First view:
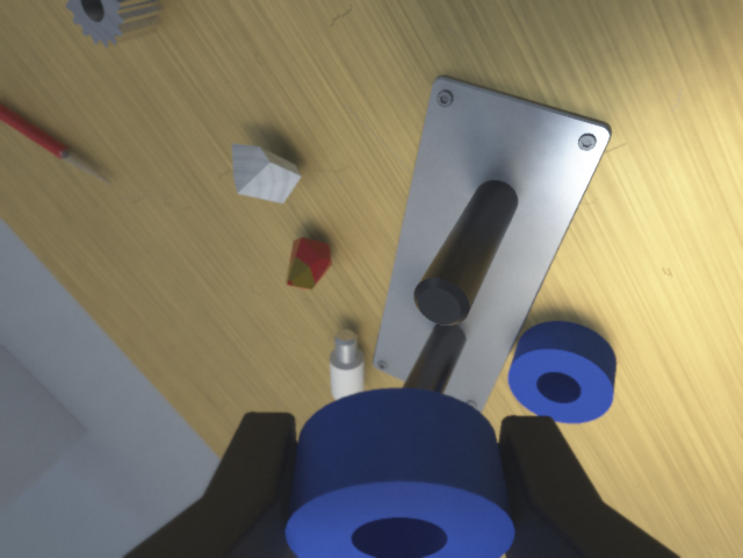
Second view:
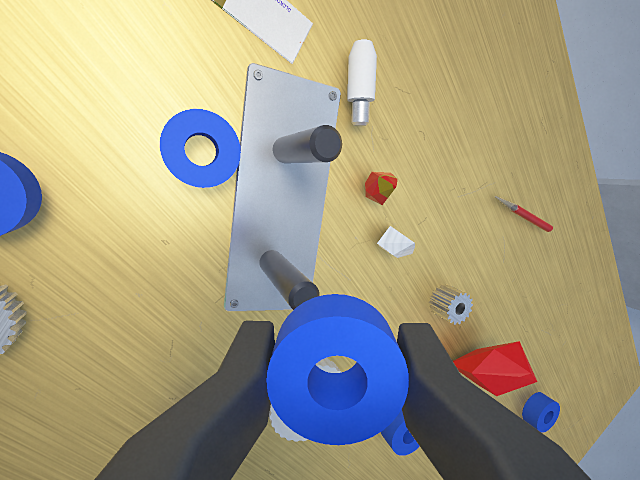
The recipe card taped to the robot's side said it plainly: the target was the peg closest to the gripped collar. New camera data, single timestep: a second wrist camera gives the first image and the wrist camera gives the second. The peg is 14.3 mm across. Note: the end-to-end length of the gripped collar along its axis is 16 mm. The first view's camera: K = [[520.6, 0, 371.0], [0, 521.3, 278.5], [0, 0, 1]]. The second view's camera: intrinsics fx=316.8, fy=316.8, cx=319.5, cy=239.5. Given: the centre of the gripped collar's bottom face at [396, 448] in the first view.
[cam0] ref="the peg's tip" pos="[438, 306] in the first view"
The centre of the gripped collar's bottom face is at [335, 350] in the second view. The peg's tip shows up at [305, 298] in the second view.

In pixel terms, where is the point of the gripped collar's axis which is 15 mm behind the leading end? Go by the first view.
[398, 532]
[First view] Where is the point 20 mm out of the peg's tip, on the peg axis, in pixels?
[409, 361]
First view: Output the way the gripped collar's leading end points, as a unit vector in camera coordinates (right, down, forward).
[0.01, -0.64, 0.76]
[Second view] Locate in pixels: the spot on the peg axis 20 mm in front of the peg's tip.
[324, 319]
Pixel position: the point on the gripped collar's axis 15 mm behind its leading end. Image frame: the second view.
[337, 380]
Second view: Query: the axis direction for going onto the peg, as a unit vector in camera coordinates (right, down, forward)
[-0.39, -0.21, 0.90]
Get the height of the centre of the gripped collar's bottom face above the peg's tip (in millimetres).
40.6 mm
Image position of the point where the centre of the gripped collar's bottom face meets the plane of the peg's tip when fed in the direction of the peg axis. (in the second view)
[293, 299]
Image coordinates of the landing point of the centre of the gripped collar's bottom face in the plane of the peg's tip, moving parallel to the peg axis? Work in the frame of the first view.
[460, 314]
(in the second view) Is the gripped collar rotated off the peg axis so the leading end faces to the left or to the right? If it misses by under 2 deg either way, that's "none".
Right
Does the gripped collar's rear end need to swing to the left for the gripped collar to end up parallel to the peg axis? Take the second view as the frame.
No
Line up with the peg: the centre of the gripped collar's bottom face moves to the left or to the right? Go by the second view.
Right
